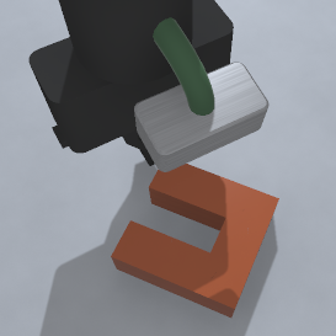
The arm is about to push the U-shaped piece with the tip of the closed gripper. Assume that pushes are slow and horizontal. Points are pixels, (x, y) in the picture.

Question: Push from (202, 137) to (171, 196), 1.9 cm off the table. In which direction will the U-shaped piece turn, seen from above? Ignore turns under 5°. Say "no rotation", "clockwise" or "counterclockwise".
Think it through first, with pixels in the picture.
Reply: In the picture, it goes mostly down.
The center of mass is at (202, 236).
The push's line passes left of the center of mass.
Pushing down, left of the center of mass, turns it counterclockwise.
Answer: counterclockwise
